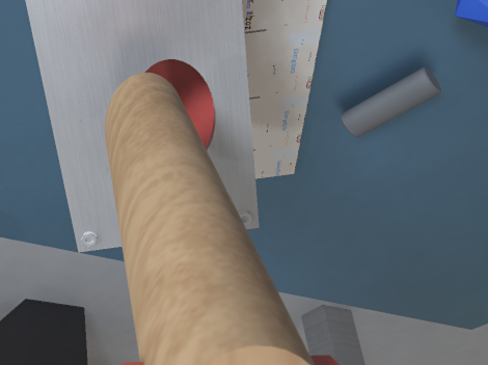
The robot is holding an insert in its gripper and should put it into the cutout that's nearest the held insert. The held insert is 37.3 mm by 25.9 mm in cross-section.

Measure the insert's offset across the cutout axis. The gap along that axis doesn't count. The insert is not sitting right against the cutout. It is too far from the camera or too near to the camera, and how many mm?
Too near to the camera, by 7.2 mm.
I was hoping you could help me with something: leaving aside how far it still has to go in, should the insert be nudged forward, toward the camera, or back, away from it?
back
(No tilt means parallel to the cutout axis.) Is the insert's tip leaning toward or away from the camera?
It's leaning toward the camera.
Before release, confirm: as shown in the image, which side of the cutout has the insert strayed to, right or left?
Left
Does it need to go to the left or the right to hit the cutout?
right
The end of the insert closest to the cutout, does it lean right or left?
It leans left.
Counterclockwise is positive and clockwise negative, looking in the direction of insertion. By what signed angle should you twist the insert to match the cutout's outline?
+7°
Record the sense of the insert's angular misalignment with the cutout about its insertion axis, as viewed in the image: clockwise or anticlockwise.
clockwise
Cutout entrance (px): (174, 116)
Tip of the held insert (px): (146, 131)
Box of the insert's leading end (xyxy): [104, 72, 186, 184]
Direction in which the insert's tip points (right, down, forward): [-0.13, -0.47, 0.87]
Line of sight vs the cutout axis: 17°
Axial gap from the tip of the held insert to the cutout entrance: 35.3 mm
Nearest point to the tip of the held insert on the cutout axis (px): (180, 148)
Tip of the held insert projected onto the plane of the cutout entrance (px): (143, 100)
